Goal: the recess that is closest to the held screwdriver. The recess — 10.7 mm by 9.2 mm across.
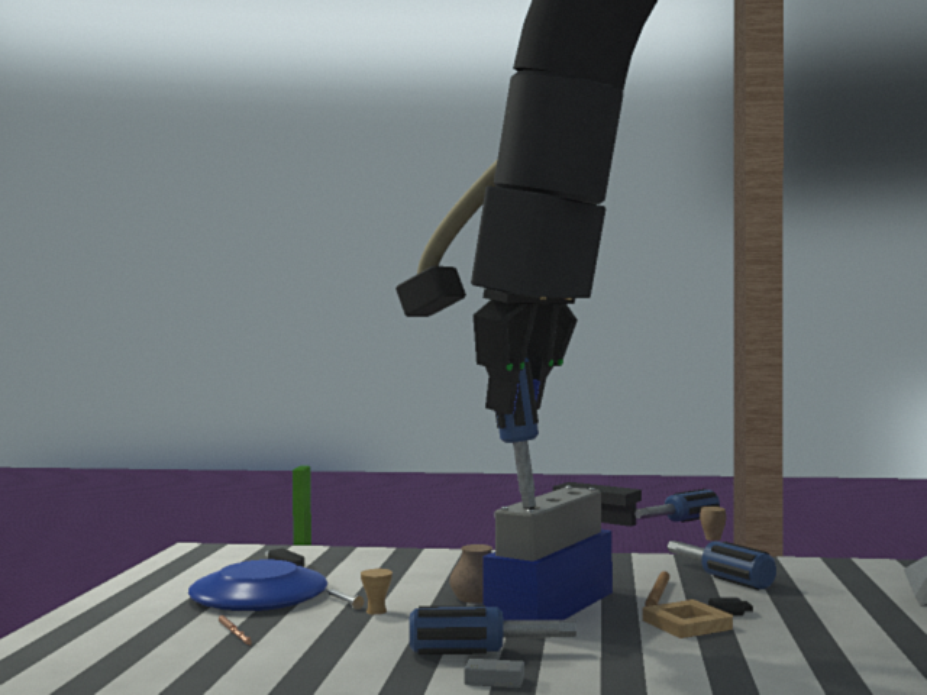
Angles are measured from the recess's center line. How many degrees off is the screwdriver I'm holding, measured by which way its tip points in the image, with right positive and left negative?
8°

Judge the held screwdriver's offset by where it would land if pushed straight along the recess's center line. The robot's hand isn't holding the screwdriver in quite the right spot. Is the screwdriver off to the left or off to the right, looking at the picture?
It's off to the left.

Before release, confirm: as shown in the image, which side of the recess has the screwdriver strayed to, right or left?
Left

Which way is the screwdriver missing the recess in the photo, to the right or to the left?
It's missing it to the left.
